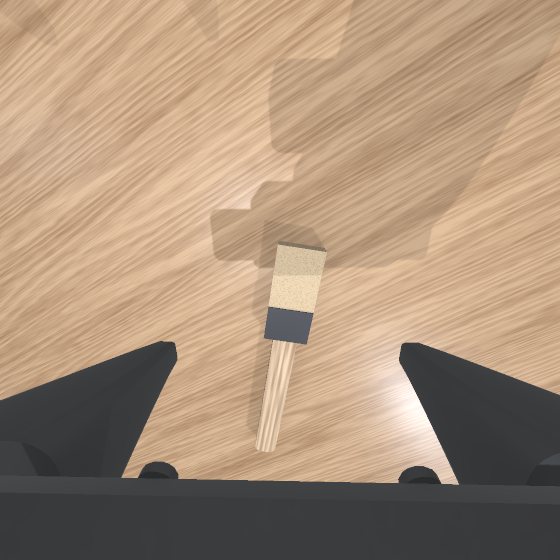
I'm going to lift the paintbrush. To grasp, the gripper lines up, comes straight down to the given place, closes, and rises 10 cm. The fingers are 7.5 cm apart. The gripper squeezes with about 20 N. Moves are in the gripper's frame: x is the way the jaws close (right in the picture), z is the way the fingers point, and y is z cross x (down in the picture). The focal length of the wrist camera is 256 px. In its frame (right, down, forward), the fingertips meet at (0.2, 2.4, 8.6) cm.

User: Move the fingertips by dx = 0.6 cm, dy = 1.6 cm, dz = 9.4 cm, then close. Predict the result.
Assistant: It's held firmly, and lifts cleanly.

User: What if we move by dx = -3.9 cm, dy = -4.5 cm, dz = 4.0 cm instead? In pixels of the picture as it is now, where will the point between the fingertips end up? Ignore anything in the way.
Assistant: (195, 204)

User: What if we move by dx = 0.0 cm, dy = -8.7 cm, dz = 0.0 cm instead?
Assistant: (286, 15)

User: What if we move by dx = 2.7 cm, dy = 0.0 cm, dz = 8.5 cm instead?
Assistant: (329, 270)

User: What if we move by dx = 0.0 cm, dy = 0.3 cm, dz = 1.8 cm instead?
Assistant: (286, 330)
